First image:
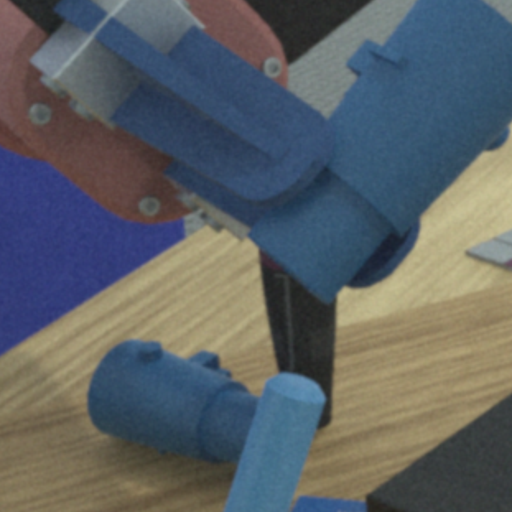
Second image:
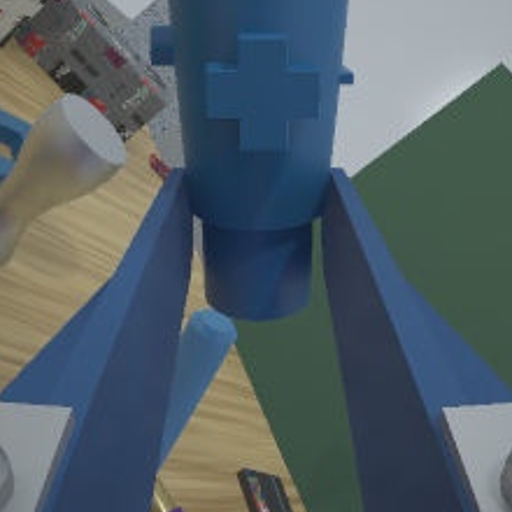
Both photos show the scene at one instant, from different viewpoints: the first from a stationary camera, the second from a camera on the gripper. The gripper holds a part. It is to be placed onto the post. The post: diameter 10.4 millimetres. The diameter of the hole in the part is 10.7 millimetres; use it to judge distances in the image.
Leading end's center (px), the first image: [287, 270]
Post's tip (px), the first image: [298, 381]
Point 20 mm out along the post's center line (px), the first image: [335, 268]
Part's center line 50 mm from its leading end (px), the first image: [471, 54]
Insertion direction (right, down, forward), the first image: [-0.31, 0.95, 0.09]
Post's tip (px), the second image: [217, 320]
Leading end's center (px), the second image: [257, 294]
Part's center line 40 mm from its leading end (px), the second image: [257, 64]
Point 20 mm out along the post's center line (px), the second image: [260, 240]
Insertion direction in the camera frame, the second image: [-0.44, 0.82, 0.36]
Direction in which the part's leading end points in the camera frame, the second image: [0.00, 0.93, 0.37]
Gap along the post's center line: 15.4 mm
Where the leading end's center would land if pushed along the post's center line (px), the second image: [221, 357]
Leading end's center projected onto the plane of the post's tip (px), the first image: [260, 354]

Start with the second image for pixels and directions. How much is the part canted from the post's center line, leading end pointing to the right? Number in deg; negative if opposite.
26

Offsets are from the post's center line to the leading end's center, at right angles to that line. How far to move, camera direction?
11.1 mm away from the camera.

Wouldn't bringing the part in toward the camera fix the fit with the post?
No

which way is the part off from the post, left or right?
right

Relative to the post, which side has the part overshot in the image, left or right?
Right

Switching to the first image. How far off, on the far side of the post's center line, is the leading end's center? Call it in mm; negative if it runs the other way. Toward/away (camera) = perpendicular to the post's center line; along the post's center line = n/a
9.2

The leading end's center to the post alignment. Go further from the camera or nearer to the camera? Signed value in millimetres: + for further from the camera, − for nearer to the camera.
-9.2
